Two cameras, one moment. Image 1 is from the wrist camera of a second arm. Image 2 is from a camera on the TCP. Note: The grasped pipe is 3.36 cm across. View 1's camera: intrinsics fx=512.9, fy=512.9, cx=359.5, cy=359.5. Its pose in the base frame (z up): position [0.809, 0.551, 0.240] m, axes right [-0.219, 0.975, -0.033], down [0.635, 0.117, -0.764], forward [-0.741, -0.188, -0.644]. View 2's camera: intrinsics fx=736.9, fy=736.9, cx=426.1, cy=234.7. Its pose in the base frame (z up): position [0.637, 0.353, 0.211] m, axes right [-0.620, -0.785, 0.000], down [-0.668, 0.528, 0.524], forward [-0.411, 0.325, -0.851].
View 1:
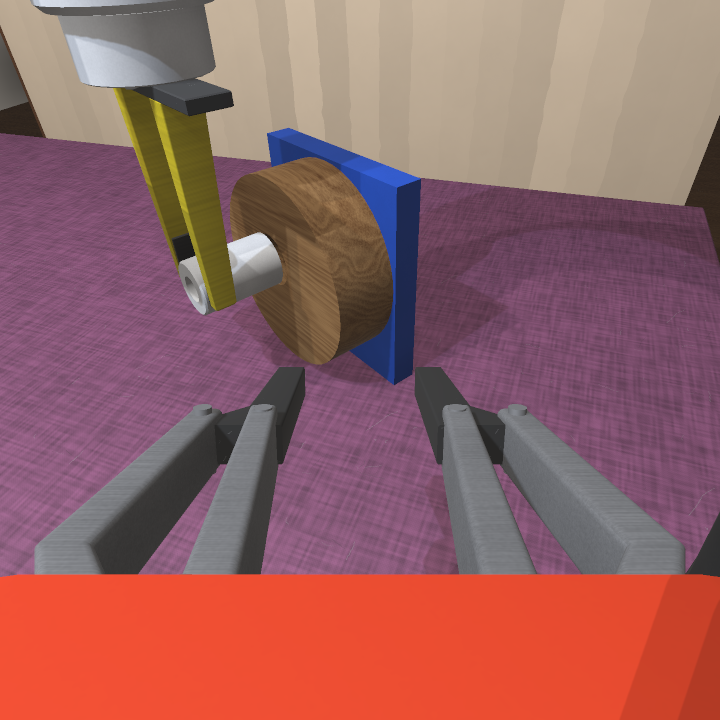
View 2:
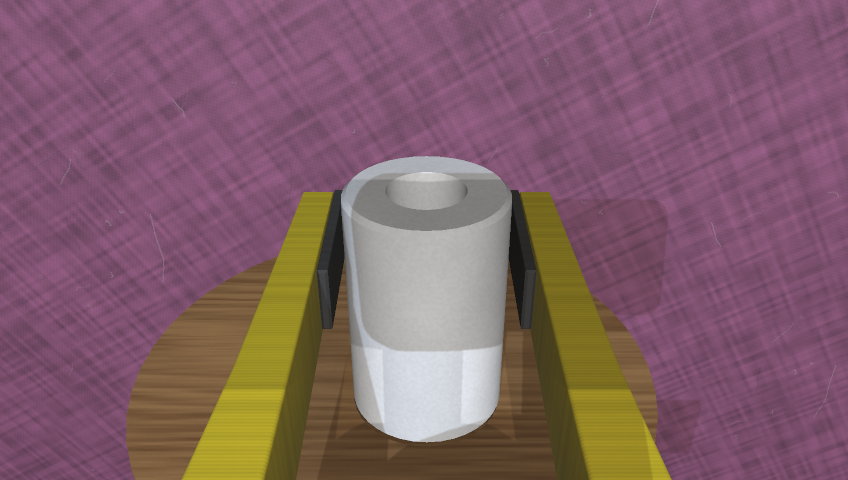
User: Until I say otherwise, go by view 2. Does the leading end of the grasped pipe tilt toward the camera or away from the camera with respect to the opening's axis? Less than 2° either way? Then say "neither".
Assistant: neither
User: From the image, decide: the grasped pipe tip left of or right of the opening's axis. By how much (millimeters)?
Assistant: right, 0.1 mm
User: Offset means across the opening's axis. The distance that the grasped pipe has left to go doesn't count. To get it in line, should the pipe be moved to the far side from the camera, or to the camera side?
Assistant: To the far side from the camera, 1.7 mm.
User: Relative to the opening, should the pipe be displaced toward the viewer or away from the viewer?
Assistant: Away from the viewer
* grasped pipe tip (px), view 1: [267, 258]
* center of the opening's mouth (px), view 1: [272, 259]
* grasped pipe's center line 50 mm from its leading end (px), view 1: [194, 288]
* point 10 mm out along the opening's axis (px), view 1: [258, 264]
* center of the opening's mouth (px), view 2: [426, 391]
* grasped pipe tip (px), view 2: [426, 387]
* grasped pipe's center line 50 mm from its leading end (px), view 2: [426, 196]
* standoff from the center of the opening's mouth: 2.7 mm
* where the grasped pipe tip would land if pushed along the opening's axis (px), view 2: [426, 396]
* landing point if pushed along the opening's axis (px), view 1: [271, 257]
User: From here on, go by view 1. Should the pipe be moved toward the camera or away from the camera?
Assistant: away from the camera
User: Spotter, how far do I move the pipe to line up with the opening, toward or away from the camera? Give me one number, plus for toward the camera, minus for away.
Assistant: -0.8 mm
